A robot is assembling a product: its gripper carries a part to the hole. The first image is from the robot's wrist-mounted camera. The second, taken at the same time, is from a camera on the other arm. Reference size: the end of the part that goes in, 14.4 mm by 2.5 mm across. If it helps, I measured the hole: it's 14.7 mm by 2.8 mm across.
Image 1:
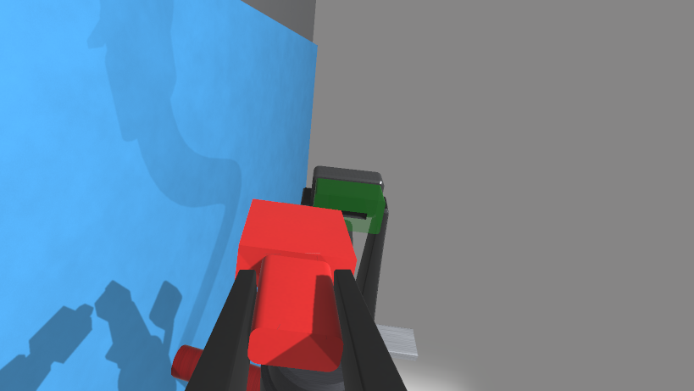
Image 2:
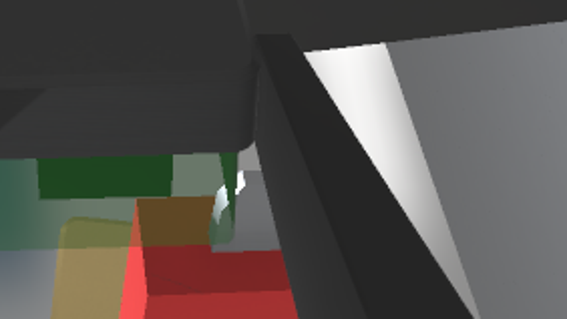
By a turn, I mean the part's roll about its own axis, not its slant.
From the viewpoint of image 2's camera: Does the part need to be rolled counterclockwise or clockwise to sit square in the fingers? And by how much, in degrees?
9° clockwise

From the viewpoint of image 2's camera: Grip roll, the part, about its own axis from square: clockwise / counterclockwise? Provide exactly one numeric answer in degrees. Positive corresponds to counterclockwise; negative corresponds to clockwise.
+9
